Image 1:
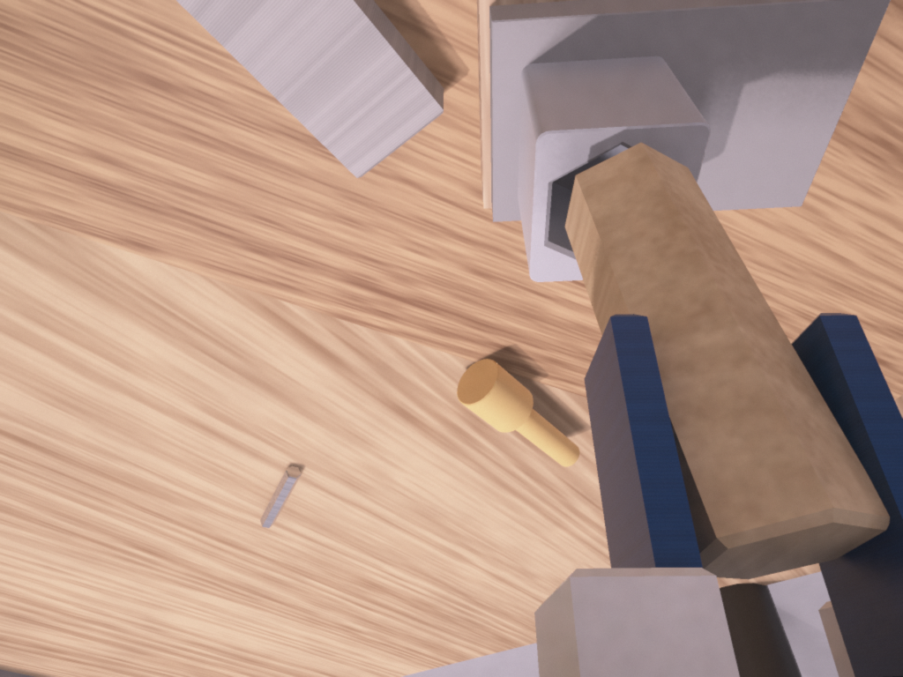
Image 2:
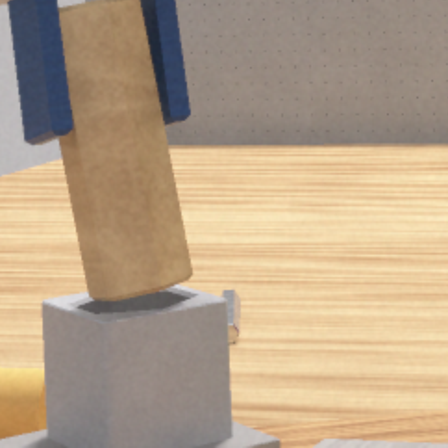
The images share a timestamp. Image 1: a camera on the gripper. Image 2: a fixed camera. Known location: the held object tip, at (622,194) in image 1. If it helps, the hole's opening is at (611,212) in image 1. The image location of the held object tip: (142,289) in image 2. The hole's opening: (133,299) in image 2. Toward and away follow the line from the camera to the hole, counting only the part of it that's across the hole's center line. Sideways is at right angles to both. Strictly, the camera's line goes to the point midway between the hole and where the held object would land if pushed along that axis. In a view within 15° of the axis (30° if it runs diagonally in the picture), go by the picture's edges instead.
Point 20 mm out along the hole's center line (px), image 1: (631,270)
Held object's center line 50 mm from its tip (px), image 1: (716,402)
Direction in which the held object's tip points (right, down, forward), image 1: [-0.11, -0.79, 0.60]
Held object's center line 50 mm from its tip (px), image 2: (103,93)
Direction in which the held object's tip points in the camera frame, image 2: [0.20, 0.98, -0.02]
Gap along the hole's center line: 3.5 mm
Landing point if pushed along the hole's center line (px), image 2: (142,303)
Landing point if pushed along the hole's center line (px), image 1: (619,185)
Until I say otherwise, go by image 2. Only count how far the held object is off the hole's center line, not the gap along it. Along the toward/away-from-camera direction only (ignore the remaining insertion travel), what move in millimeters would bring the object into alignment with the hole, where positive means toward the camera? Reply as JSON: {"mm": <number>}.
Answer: {"mm": -6.2}
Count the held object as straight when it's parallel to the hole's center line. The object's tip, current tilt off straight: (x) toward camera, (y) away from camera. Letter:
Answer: x
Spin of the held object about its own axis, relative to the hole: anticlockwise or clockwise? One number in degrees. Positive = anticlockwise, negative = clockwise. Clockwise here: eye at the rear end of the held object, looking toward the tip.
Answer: -3
